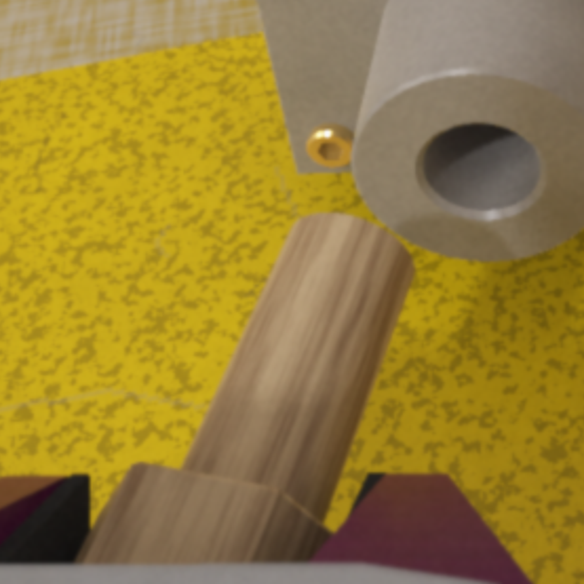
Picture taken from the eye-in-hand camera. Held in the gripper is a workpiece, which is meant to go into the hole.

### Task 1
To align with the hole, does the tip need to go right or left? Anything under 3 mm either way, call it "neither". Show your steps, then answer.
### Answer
Tip at (351,254), hole at (481,172)
Gap along the axis ≈ 16.5 mm
Pushed straight in, it lands at (378,130)
Its miss has a component of 108.3 px left
Scale that way ≈ 9.95 px/mm
Offset = 108.3 / 9.95 = 10.9 mm
=> right
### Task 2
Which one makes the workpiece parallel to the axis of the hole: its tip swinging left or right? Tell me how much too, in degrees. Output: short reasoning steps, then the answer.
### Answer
Tip at (351,254)
20 mm back along its center line: (264,465)
If it were straight, that would be at (309,451)
The difference has a component of 43.4 px left
At about 13.11 px/mm, that's 43.4 / 13.11 = 3.3 mm
Its tail end leans asin(3.3 / 20) = 9° that way, so its tip points right
=> left, 9°
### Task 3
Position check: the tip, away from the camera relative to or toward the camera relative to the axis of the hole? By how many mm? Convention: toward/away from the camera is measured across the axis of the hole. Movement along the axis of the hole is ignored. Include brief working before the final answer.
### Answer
Tip at (351,254), hole at (481,172)
Gap along the axis ≈ 16.5 mm
Pushed straight in, it lands at (378,130)
Its miss has a component of 27.0 px toward the camera
Scale that way ≈ 7.34 px/mm
Offset = 27.0 / 7.34 = 3.7 mm
=> toward, 3.7 mm
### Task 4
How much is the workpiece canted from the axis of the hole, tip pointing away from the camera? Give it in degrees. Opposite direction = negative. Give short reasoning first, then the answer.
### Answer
If it were straight, the workpiece would be seen about 48° from end-on
It's seen about 58° from end-on
Its tail end leans 58 - 48 = 10° away from the camera, so its tip points toward the camera
=> -10
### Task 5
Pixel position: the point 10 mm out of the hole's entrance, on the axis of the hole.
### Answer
(473,245)
